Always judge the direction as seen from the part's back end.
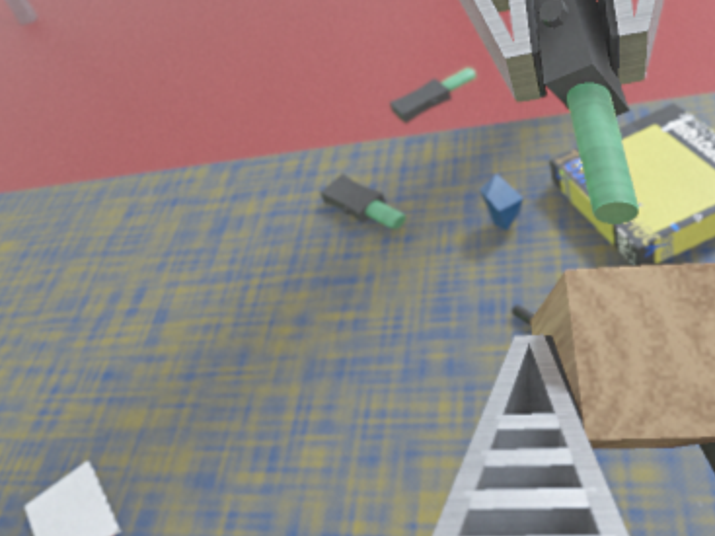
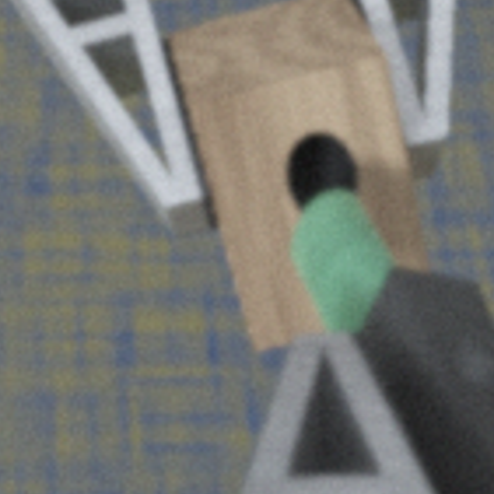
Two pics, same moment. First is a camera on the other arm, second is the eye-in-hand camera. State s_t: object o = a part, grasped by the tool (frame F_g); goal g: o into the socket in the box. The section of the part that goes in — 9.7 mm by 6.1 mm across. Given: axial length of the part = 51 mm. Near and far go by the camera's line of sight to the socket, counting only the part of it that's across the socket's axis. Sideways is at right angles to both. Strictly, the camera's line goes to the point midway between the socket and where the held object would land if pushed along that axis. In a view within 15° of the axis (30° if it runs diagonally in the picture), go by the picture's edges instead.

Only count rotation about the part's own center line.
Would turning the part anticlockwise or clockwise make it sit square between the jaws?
anticlockwise

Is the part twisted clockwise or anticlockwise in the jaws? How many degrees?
clockwise, 18°
